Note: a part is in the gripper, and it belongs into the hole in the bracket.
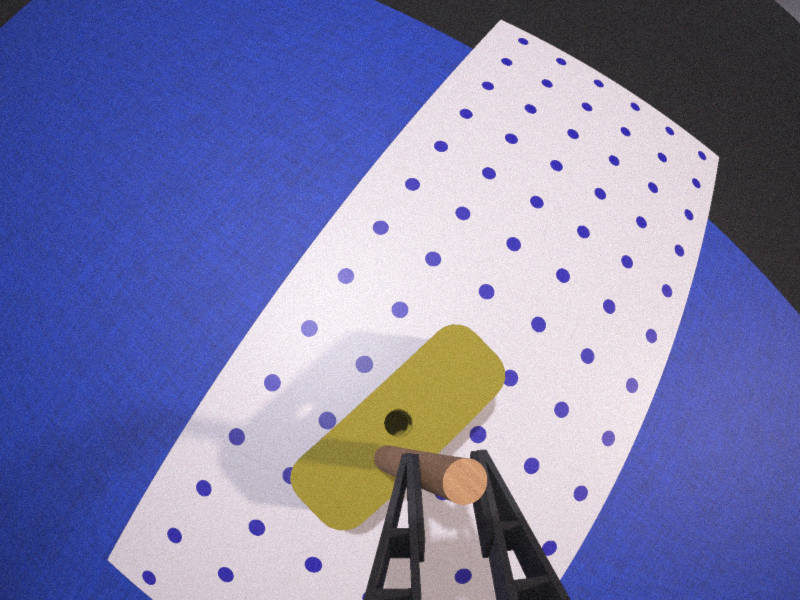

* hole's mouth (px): [398, 423]
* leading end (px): [387, 458]
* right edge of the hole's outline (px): [411, 423]
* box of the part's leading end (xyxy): [373, 445, 400, 471]
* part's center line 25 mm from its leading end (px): [402, 463]
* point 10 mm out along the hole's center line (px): [399, 423]
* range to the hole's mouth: 19.0 cm

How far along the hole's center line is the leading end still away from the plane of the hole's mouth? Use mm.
Hard to tell when looking along the axis: probably 0 to 13 mm. A look from the side would help.
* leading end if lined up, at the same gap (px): [398, 423]
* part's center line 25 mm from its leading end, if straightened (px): [389, 464]
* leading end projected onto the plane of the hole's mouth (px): [386, 457]

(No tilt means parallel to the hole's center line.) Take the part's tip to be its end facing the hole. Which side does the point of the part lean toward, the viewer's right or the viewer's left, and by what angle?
The viewer's left, 10.8°

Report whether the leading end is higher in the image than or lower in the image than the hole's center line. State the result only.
lower

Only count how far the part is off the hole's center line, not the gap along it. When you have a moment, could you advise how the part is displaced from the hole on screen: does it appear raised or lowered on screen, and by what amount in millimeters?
Lowered, 15.0 mm

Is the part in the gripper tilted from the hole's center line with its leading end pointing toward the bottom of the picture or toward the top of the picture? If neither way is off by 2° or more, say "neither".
neither
